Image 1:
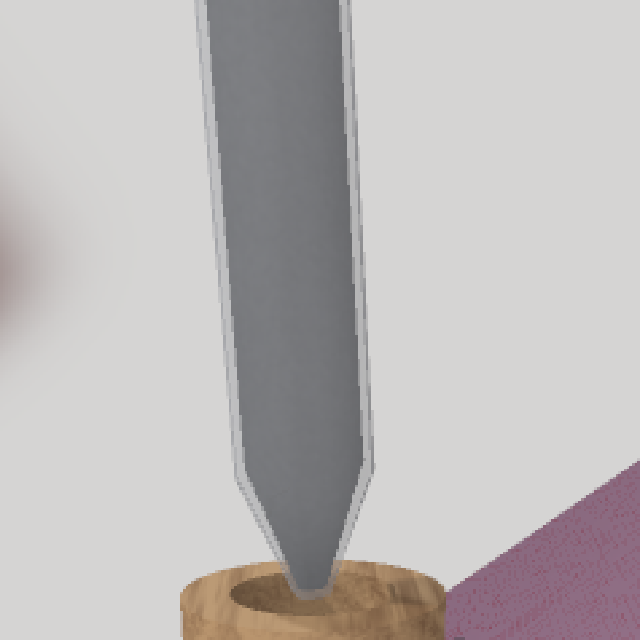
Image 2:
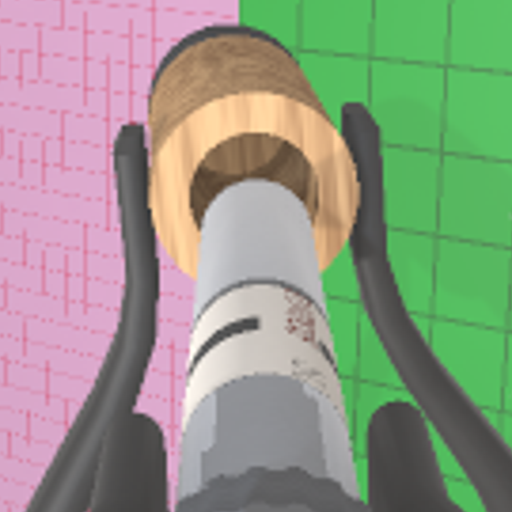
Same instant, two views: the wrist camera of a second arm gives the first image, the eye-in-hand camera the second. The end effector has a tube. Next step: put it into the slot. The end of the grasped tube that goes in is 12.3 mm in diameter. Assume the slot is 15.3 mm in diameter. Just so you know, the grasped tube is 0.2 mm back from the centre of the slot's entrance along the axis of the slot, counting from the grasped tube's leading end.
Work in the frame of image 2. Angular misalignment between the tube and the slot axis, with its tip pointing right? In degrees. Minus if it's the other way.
3
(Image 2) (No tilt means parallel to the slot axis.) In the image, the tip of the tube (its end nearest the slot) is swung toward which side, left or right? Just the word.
right
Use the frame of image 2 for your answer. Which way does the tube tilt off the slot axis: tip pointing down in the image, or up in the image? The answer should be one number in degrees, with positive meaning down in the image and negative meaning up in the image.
1
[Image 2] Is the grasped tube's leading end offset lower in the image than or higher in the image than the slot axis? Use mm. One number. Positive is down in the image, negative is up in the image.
1.9
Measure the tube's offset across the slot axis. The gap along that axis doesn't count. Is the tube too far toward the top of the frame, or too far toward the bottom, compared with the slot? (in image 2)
Too far toward the bottom
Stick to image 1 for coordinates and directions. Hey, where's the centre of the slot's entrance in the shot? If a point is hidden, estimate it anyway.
(313, 591)
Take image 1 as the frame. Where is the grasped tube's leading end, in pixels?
(312, 594)
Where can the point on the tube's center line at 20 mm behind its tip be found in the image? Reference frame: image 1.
(297, 370)
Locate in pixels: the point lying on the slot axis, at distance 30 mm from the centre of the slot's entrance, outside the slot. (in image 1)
(308, 251)
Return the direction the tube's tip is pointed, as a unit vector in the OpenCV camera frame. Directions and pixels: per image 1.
[0.07, 0.95, 0.29]
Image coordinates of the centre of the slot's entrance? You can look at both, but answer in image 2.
(254, 196)
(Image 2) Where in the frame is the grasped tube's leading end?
(255, 213)
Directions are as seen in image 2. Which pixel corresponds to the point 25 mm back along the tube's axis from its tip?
(257, 264)
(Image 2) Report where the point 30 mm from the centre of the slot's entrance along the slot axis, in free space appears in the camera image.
(272, 262)
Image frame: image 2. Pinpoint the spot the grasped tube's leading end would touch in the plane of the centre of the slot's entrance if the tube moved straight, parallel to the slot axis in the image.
(255, 212)
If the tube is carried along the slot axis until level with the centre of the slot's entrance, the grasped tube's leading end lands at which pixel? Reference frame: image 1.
(312, 597)
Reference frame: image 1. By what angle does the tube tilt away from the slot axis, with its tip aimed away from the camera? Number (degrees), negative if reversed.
-1
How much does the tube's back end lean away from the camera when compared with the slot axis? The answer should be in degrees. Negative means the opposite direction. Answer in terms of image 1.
1
